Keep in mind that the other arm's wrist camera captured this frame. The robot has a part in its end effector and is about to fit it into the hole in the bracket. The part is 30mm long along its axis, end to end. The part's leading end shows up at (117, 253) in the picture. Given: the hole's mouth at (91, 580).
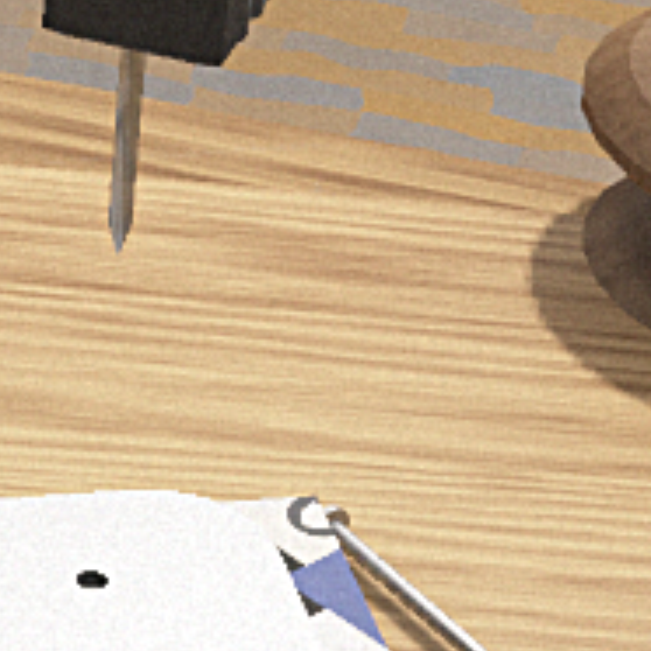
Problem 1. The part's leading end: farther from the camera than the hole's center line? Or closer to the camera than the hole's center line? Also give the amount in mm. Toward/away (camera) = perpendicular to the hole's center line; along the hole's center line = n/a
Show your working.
Tip at (117, 253), hole at (91, 580)
Gap along the axis ≈ 35.3 mm
Pushed straight in, it lands at (88, 587)
Its miss has a component of 7.8 px closer to the camera
Scale that way ≈ 6.54 px/mm
Offset = 7.8 / 6.54 = 1.2 mm
So: closer, 1.2 mm

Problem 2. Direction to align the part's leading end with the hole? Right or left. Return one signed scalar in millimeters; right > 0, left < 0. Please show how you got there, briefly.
Tip at (117, 253), hole at (91, 580)
Gap along the axis ≈ 35.3 mm
Pushed straight in, it lands at (88, 587)
Its miss has a component of 2.1 px left
Scale that way ≈ 11.04 px/mm
Offset = 2.1 / 11.04 = 0.2 mm
So: 0.2

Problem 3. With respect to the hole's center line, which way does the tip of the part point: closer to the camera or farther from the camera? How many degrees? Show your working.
If it were straight, the part would be seen about 59° from end-on
It's seen about 57° from end-on
Its top leans 59 - 57 = 2° closer to the camera, so its tip points farther from the camera
So: farther, 2°

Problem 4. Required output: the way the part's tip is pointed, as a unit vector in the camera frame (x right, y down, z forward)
[-0.08, 0.85, 0.52]

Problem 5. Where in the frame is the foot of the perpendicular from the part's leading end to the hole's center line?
(120, 246)

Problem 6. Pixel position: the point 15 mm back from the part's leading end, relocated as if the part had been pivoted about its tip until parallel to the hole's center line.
(131, 99)
